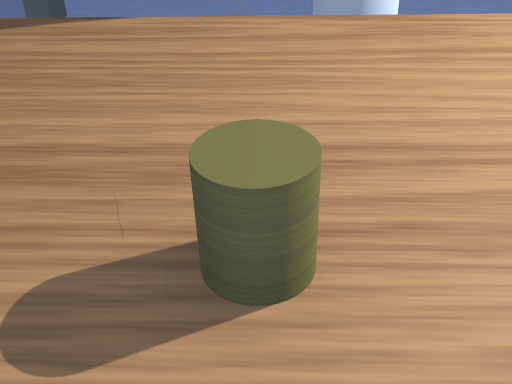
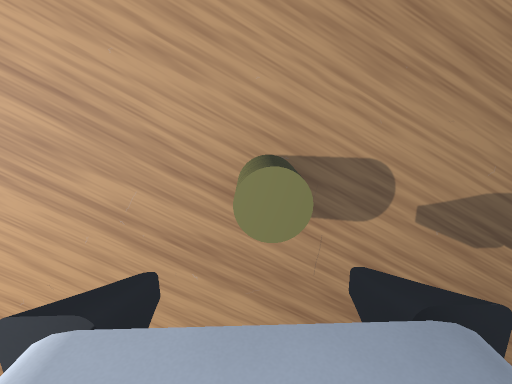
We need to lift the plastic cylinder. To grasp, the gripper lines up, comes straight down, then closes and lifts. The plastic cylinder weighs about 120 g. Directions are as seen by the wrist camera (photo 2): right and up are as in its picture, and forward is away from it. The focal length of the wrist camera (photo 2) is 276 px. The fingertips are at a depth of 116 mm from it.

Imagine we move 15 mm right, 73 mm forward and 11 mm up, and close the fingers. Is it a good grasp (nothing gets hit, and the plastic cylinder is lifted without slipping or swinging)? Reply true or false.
false
